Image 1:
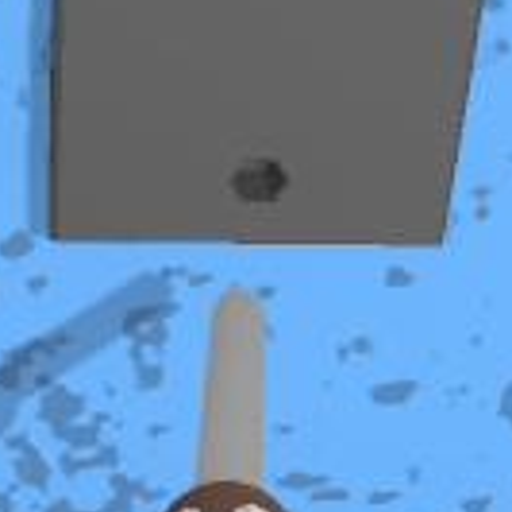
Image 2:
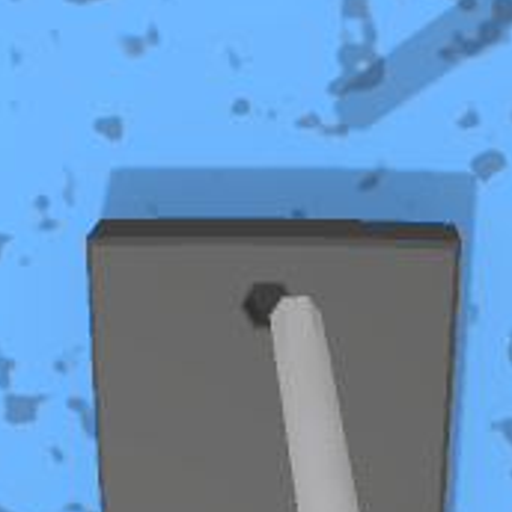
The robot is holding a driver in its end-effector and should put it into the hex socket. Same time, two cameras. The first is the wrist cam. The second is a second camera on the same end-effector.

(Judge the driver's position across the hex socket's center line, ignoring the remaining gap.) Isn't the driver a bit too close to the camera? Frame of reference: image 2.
Yes
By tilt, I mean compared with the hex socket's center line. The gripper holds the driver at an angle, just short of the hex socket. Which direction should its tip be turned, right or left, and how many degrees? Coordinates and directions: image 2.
Right, 10 degrees
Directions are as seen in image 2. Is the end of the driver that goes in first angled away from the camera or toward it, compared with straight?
toward
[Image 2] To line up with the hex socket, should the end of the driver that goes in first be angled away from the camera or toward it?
away
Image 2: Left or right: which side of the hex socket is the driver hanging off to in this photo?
right
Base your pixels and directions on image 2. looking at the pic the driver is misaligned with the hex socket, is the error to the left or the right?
to the right
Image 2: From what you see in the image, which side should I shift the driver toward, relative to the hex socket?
The left
